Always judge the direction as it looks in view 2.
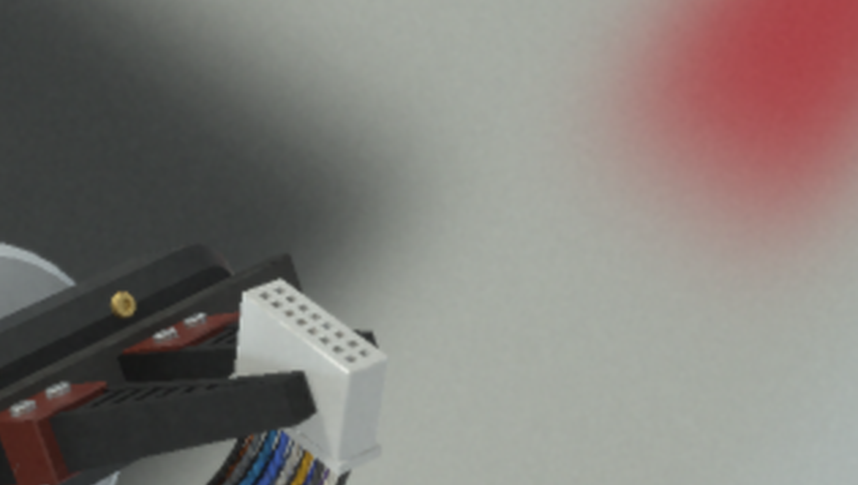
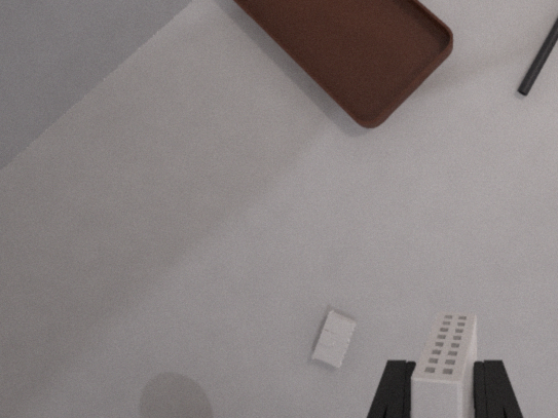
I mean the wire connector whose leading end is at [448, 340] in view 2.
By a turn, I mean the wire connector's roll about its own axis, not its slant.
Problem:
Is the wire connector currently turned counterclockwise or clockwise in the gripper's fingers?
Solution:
clockwise
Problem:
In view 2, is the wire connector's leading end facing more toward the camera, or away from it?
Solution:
toward
